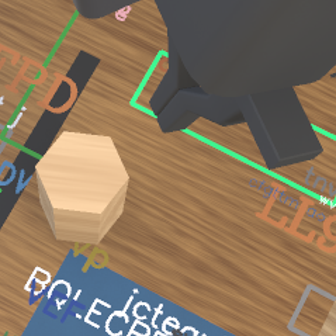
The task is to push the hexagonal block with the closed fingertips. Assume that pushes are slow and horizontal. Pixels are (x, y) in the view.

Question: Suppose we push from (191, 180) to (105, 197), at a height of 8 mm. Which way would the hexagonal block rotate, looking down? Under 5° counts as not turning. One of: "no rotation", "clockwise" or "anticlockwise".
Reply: no rotation
